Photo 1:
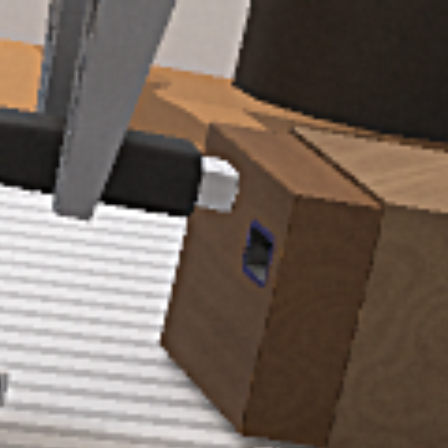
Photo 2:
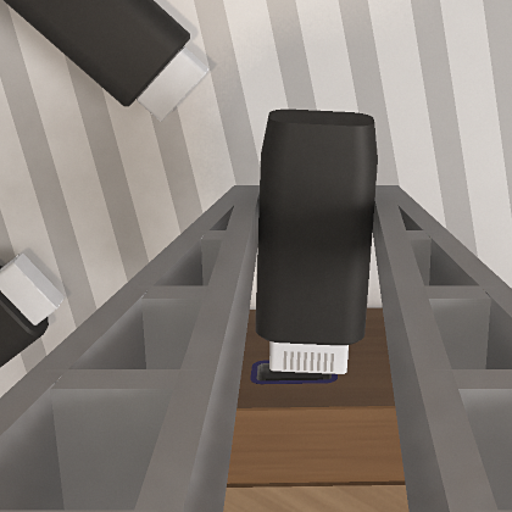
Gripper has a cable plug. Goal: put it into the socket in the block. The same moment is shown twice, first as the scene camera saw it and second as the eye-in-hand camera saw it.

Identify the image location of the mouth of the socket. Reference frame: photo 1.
[258, 253]
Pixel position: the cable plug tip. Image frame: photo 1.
[229, 186]
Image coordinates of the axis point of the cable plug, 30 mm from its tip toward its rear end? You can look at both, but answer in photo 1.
[52, 154]
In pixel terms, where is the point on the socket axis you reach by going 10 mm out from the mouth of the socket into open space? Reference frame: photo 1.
[200, 244]
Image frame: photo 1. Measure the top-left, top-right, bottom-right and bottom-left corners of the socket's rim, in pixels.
[252, 224], [273, 243], [263, 282], [243, 263]
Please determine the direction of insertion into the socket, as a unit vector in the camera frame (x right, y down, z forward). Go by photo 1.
[0.98, 0.13, 0.17]
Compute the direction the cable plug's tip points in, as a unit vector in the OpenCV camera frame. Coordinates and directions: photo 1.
[0.98, 0.15, 0.11]
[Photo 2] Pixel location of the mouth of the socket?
[294, 371]
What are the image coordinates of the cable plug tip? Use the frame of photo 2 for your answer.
[308, 364]
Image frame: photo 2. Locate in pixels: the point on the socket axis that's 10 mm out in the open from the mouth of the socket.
[292, 322]
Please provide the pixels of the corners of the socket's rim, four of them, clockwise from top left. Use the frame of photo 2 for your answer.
[258, 363], [331, 362], [331, 380], [256, 381]
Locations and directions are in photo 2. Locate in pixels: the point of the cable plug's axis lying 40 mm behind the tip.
[320, 140]
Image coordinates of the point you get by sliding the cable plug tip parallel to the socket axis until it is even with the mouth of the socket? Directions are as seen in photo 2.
[308, 398]
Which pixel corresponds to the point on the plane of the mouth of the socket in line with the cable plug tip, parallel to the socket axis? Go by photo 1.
[267, 192]
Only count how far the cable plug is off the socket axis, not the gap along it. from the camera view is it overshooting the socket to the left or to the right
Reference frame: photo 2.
to the right
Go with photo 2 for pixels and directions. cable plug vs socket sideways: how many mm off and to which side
2.5 mm, right
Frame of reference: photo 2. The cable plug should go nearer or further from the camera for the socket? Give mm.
Further, 9.8 mm.
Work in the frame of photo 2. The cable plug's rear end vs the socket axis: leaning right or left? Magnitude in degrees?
right, 4°
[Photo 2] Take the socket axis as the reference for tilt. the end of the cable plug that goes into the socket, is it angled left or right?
left
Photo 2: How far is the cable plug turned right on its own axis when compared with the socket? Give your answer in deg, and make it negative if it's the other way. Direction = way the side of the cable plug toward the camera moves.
0
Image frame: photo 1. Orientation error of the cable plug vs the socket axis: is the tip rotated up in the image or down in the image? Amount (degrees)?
down, 1°
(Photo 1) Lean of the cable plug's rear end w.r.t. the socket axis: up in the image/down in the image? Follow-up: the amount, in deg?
up, 1°
